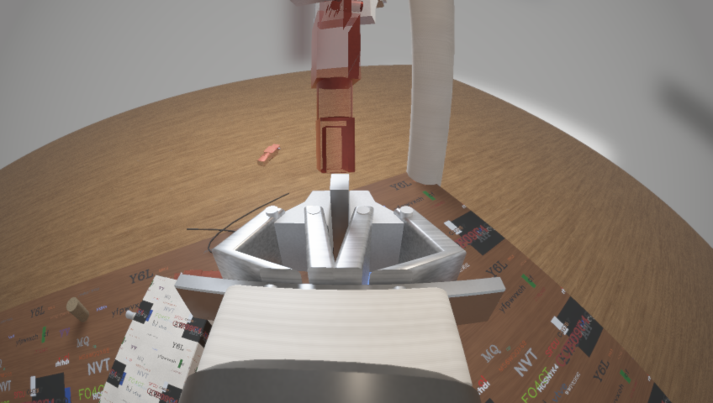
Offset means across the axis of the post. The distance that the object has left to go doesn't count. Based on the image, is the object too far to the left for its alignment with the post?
Yes
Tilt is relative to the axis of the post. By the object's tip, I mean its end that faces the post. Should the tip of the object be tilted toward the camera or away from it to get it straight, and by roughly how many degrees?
Away from the camera, 26°
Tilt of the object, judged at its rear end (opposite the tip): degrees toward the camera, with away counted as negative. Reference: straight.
-26°
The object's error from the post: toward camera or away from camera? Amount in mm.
Toward camera, 3.0 mm.
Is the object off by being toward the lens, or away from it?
Toward the lens, 3.0 mm.
